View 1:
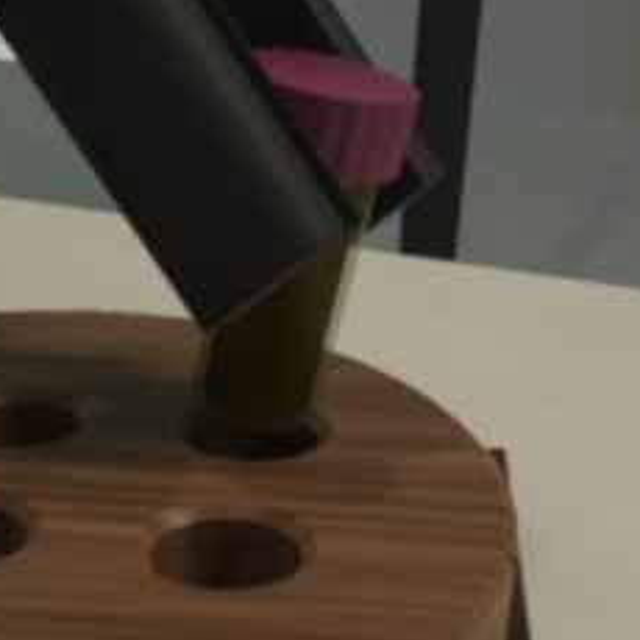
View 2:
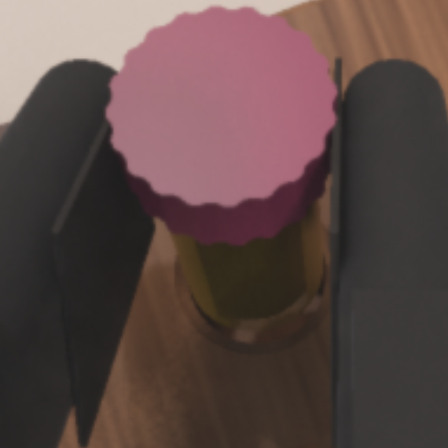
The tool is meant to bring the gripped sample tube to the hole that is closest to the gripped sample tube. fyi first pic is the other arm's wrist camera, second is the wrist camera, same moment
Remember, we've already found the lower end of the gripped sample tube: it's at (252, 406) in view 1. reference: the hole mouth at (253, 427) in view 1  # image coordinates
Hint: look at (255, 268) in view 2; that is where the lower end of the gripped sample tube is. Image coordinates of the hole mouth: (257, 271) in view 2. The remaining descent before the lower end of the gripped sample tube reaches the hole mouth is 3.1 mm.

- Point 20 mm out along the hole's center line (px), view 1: (256, 290)
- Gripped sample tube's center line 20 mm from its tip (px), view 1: (284, 271)
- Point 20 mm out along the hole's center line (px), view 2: (251, 241)
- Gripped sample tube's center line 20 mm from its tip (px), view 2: (243, 207)
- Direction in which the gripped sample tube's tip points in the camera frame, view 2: [0.00, 0.45, 0.89]
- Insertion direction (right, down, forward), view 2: [-0.04, 0.27, 0.96]
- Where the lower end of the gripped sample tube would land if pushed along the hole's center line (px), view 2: (256, 272)
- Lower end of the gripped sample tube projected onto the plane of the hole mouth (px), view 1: (251, 427)

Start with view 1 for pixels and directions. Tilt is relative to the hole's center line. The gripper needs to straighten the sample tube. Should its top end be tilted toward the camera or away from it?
away

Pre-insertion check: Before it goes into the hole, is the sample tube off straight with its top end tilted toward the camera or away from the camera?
Its top end is tilted 2° toward the camera.

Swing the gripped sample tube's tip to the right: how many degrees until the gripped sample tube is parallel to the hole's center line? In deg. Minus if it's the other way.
+11
